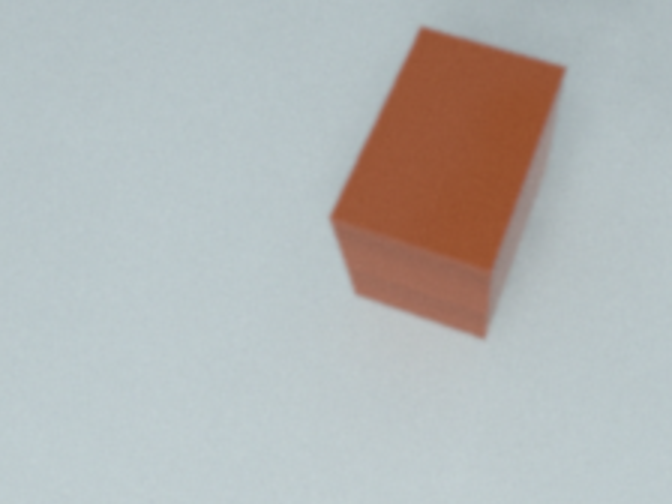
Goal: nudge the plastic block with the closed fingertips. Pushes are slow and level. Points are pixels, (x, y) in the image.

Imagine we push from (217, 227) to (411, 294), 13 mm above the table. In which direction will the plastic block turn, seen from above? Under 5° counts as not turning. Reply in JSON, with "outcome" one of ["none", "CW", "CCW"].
{"outcome": "CCW"}
